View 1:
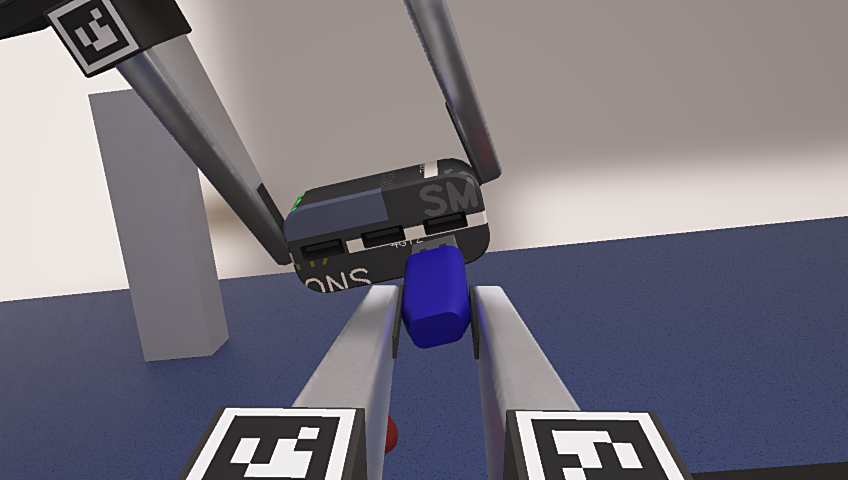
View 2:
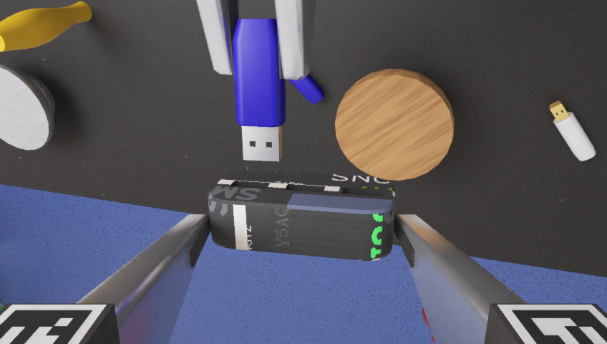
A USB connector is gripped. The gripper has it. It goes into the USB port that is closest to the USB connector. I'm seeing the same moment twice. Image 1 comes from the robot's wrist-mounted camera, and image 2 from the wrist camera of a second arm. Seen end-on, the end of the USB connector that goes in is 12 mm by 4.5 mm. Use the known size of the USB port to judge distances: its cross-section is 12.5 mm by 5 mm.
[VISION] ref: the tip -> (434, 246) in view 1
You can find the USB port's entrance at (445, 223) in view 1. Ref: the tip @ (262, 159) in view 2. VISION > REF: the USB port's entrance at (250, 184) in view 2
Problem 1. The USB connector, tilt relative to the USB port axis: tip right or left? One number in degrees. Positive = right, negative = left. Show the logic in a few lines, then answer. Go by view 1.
Tip at (434, 246)
30 mm back along its center line: (435, 300)
If it were straight, that would be at (436, 299)
The difference has a component of 0.7 px left
At about 4.34 px/mm, that's 0.7 / 4.34 = 0.2 mm
Its rear end leans asin(0.2 / 30) = 0° that way
Final answer: 0
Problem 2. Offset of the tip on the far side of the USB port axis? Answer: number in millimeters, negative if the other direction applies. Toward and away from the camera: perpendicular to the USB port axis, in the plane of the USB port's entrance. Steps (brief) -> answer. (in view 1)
View 1: tip at (434, 246), USB port at (445, 223)
View 2: tip at (262, 159), USB port at (250, 184)
Let g be the gap along the axis, d the offset away from view 1's camera, and s the offset to the right in view 1
s ≈ -3.2 mm
In view 1 it looks 6.1 mm out along the axis: 0.37 g + 0.93 d + 0.02 s = 6.1
In view 2 it looks 8.0 mm out along the axis: 0.93 g + 0.33 d + 0.17 s = 8.0
Solving: g = 8.0 mm, d = 3.5 mm
Final answer: +3.5
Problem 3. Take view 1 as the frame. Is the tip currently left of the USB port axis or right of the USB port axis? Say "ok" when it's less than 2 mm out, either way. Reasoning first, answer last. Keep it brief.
Tip at (434, 246), USB port at (445, 223)
Gap along the axis ≈ 7.9 mm
Pushed straight in, it lands at (434, 235)
Its miss has a component of 11.3 px left
Scale that way ≈ 3.5 px/mm
Offset = 11.3 / 3.5 = 3.2 mm
Final answer: left
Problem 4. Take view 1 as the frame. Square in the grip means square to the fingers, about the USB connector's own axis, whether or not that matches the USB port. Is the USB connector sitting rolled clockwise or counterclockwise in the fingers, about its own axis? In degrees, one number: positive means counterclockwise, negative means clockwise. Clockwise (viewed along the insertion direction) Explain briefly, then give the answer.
Across its tip, its midline runs from (413, 251) to (456, 241)
Square in the fingers, that would run from (413, 246) to (456, 246)
So it's rolled about 16° counterclockwise
Final answer: +16
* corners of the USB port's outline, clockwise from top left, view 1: (421, 220), (464, 210), (468, 226), (425, 235)
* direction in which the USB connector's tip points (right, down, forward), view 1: [0.01, -0.40, 0.92]
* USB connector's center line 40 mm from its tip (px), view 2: (258, 29)
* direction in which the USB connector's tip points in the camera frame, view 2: [0.00, 0.94, 0.34]
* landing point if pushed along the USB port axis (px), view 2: (263, 181)
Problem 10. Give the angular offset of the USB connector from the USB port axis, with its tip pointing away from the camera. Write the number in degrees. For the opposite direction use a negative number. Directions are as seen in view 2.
0
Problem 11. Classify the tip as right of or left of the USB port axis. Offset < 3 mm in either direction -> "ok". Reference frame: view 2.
right
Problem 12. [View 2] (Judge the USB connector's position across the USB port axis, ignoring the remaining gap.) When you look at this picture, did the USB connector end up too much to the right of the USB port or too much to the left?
right
